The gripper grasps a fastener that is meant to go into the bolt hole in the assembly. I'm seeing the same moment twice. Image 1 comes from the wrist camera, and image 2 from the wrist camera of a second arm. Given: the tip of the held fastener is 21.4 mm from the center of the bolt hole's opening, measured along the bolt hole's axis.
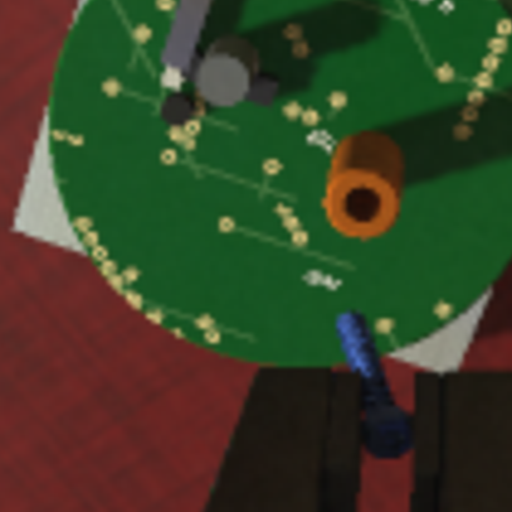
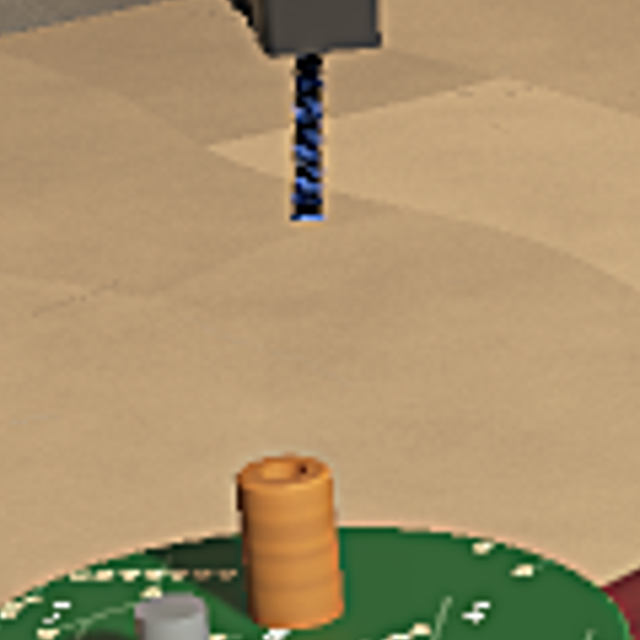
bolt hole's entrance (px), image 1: (362, 204)

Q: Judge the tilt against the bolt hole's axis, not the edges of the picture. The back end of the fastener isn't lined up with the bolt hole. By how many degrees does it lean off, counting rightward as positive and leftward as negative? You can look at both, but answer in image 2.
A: +6°

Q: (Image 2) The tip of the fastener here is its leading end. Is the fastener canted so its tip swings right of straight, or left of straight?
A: Left
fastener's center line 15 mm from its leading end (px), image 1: (381, 413)

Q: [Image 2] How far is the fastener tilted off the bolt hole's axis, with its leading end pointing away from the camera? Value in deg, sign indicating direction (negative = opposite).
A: -14

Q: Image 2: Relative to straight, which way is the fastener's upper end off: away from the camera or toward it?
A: Its upper end is off away from the camera.
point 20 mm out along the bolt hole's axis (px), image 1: (352, 279)
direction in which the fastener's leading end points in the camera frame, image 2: [-0.04, 0.98, 0.20]
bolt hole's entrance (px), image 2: (282, 470)
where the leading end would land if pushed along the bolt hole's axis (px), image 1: (362, 238)
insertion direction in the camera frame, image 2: [0.03, 0.90, 0.44]
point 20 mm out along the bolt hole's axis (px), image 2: (261, 242)
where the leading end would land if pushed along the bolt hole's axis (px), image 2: (328, 465)

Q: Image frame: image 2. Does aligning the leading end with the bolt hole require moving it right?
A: no

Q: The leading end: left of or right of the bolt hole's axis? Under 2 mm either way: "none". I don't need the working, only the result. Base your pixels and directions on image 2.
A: right
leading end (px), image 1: (351, 322)
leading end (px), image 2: (307, 219)
